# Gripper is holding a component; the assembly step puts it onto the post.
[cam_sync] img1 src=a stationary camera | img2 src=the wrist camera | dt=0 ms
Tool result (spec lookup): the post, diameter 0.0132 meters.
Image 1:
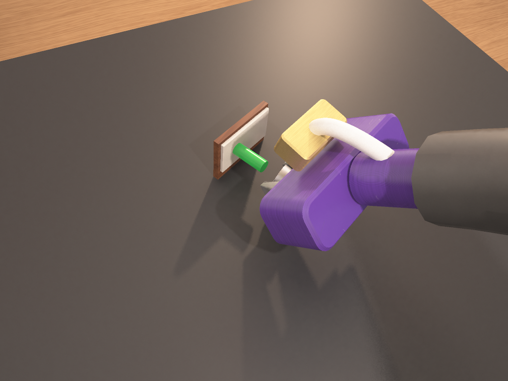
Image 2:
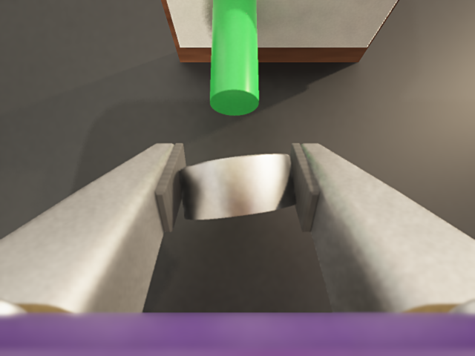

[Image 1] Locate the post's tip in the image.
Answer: (264, 166)
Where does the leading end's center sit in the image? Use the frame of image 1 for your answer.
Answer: (277, 176)
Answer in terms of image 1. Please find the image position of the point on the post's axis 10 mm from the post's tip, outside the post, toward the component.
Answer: (272, 172)
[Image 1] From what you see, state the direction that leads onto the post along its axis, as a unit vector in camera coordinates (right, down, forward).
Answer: [-0.77, -0.54, 0.33]
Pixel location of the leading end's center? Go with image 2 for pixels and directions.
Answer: (234, 163)
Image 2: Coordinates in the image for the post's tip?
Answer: (234, 103)
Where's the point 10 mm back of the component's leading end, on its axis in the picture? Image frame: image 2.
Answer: (239, 202)
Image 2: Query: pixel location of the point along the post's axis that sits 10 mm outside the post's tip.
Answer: (234, 137)
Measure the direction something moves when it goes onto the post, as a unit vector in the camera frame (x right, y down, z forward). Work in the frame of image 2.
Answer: [0.00, -0.97, 0.26]
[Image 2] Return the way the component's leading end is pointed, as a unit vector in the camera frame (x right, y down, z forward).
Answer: [-0.13, -0.99, 0.05]
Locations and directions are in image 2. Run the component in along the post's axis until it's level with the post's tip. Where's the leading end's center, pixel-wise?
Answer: (234, 105)
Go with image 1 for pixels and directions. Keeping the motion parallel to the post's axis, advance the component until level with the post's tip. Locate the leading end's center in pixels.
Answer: (264, 167)
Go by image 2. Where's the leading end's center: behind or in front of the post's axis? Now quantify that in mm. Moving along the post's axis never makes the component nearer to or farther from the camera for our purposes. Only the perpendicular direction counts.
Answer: Behind, 1 mm
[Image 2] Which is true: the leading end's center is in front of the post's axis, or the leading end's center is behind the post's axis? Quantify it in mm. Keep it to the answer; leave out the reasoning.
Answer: Behind, 1 mm
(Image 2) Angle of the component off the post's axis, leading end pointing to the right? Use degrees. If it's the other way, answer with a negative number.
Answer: -8
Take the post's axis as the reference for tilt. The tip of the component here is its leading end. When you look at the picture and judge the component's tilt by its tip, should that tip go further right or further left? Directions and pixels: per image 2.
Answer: The tip should go further right.
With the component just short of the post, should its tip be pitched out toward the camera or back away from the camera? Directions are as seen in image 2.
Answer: Back away from the camera
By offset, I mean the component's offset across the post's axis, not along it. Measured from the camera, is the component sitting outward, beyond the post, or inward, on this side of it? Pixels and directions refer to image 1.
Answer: Outward
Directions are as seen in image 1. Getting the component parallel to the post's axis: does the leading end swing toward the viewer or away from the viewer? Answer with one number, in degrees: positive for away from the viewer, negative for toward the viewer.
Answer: 14
